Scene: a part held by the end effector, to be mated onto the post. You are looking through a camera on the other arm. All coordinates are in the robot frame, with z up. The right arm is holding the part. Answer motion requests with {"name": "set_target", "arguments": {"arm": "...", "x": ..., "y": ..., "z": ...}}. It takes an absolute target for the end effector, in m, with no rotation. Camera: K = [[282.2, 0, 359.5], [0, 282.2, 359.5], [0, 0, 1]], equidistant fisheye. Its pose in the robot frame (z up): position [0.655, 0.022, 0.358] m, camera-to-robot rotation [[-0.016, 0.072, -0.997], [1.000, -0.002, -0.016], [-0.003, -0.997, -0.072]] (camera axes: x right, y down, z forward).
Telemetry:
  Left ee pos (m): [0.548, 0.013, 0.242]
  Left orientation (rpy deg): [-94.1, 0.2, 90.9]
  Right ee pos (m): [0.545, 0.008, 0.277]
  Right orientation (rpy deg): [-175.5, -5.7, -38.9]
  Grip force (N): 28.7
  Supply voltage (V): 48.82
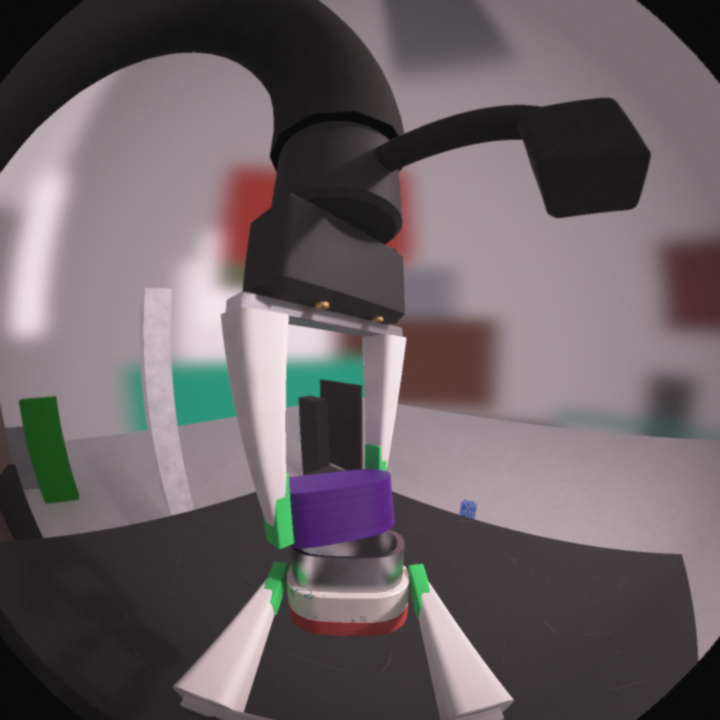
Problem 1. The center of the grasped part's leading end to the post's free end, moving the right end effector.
{"name": "set_target", "arguments": {"arm": "right", "x": 0.546, "y": 0.014, "z": 0.270}}
